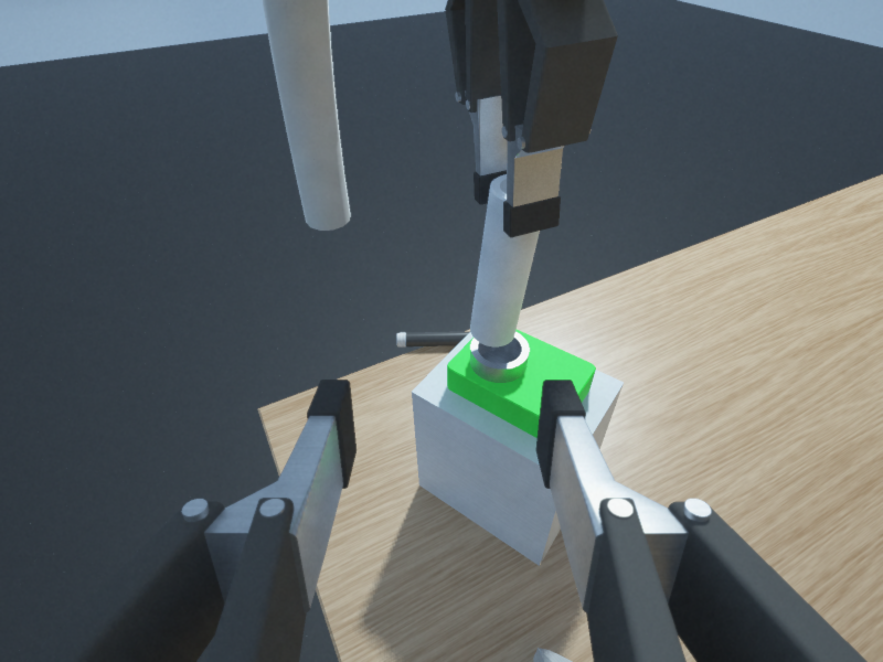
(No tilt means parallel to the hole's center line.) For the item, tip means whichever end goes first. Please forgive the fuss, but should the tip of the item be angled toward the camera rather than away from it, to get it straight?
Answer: Yes
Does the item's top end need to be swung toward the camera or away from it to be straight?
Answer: The top end needs to be swung away from the camera.
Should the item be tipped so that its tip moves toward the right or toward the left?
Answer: Its tip should move toward the right.
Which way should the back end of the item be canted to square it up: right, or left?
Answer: It should be canted left.
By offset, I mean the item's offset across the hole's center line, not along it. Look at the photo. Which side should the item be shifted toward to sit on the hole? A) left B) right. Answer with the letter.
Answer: B
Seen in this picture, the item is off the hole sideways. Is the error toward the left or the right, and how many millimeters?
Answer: Toward the left, 5.8 mm
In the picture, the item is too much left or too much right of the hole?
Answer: Too much left
